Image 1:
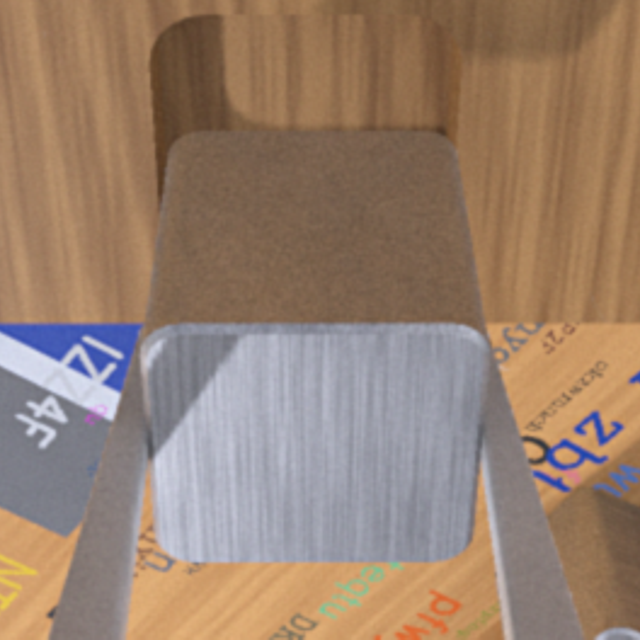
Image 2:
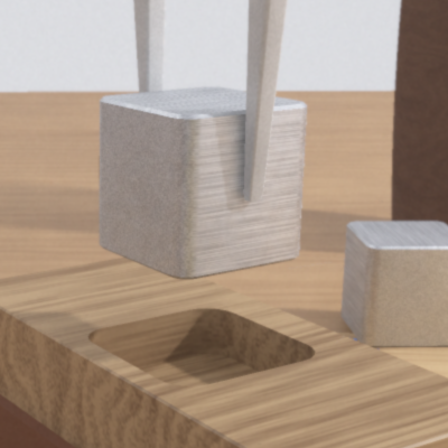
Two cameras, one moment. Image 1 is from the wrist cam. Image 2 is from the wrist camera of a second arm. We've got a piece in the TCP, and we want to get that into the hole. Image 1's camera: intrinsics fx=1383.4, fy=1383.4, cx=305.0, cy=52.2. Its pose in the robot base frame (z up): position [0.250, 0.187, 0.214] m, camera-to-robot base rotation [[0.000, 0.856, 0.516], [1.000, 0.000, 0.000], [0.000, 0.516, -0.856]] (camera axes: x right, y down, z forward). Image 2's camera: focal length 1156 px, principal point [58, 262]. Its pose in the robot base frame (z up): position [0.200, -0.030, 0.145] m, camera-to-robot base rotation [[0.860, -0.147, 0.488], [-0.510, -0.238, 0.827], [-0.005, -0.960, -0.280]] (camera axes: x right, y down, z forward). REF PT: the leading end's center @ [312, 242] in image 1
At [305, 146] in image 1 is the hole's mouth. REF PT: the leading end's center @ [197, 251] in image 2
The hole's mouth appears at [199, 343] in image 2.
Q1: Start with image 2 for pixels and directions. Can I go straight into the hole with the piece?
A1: Yes. It's lined up and straight, so guide it straight in.
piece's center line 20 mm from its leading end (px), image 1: [313, 346]
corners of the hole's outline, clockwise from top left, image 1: [145, 14], [465, 14], [448, 263], [162, 263]
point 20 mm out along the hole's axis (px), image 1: [305, 230]
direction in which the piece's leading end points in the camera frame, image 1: [0.00, -0.52, 0.86]
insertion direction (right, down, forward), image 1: [0.00, -0.52, 0.86]
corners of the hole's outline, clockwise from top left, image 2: [75, 333], [214, 304], [329, 354], [180, 391]
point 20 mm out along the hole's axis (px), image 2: [201, 267]
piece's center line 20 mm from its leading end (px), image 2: [199, 171]
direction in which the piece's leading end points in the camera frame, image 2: [0.01, 0.96, 0.28]
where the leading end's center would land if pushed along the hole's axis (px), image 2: [194, 343]
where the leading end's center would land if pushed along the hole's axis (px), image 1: [311, 141]
